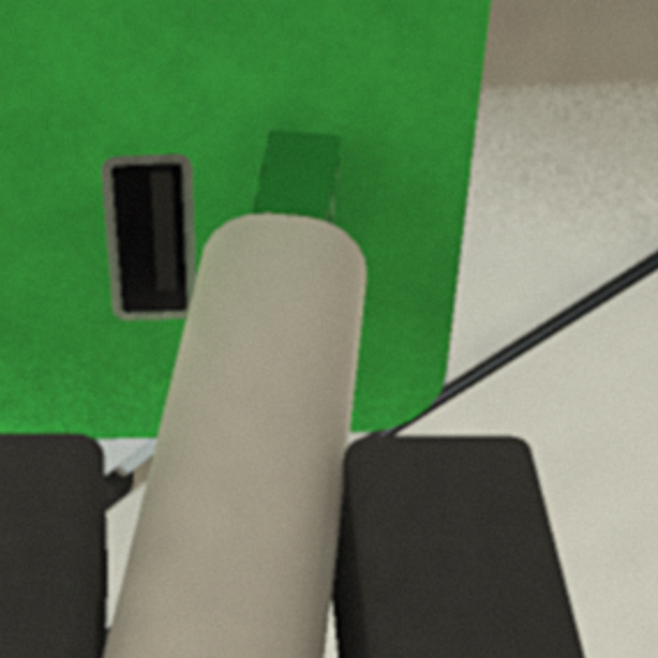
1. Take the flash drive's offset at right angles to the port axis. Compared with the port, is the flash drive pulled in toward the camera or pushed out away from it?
Pulled in
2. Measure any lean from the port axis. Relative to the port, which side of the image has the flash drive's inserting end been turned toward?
Right
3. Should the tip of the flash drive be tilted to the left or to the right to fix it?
The tip should be tilted to the left.
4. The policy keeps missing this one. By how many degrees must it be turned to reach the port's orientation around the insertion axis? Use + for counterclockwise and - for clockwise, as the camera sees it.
2.5°
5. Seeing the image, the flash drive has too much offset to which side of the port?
The right
